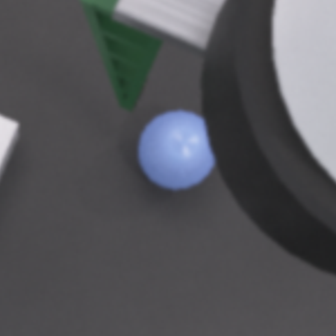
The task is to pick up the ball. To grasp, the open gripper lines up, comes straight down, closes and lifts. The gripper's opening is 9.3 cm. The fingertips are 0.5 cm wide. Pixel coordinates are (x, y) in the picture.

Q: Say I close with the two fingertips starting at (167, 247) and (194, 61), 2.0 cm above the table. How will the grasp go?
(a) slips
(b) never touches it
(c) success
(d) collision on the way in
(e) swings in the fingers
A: c
